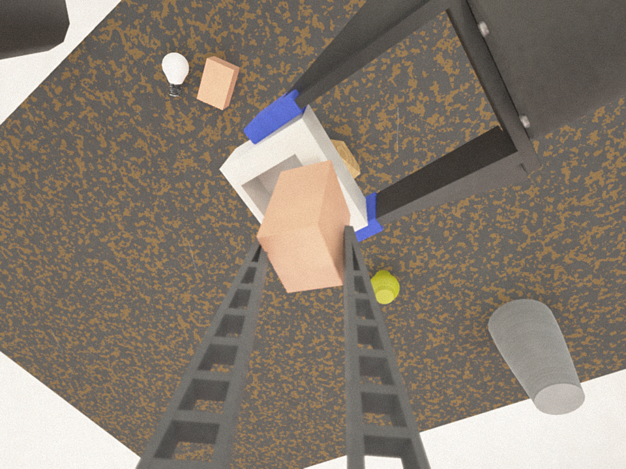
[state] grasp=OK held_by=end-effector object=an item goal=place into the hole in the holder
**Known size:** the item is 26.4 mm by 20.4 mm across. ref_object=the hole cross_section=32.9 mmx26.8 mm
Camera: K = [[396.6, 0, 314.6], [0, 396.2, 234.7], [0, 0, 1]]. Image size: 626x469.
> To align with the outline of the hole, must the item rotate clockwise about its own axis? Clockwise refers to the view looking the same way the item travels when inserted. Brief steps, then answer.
Across its leading end, its midline runs from (293, 198) to (341, 188)
Matched to the hole, that would run from (296, 203) to (338, 183)
So it's rolled about 13° clockwise
Answer: no
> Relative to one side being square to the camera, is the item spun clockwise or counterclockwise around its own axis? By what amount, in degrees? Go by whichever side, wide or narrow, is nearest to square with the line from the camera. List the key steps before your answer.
Across its leading end, its midline runs from (293, 198) to (341, 188)
Square to the camera, that would run from (291, 187) to (341, 199)
So it's rolled about 30° counterclockwise
Answer: counterclockwise, 30 degrees
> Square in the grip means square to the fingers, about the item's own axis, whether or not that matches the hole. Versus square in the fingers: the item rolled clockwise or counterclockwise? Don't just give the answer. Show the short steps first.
Across its leading end, its midline runs from (293, 198) to (341, 188)
Square in the fingers, that would run from (291, 190) to (342, 197)
So it's rolled about 24° counterclockwise
Answer: counterclockwise
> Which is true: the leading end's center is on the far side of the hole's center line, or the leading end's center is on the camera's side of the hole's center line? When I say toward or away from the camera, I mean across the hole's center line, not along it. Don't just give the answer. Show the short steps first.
Leading end at (316, 193), hole at (289, 202)
Gap along the axis ≈ 3.7 mm
Pushed straight in, it lands at (317, 189)
Its miss has a component of 18.9 px towards the camera
Scale that way ≈ 2.2 px/mm
Offset = 18.9 / 2.2 = 8.6 mm
Answer: camera's side
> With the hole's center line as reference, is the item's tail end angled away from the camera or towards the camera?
away
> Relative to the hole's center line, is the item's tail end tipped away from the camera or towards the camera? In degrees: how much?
away, 11 degrees
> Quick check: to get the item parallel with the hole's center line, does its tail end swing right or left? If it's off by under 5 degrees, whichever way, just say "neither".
neither
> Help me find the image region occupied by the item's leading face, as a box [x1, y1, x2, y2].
[281, 159, 350, 223]
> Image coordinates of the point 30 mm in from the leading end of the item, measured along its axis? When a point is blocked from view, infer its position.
(305, 243)
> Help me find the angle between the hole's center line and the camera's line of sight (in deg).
27 degrees
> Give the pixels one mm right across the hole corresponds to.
2.4
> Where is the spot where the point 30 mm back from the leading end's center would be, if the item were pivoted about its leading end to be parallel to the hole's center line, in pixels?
(310, 230)
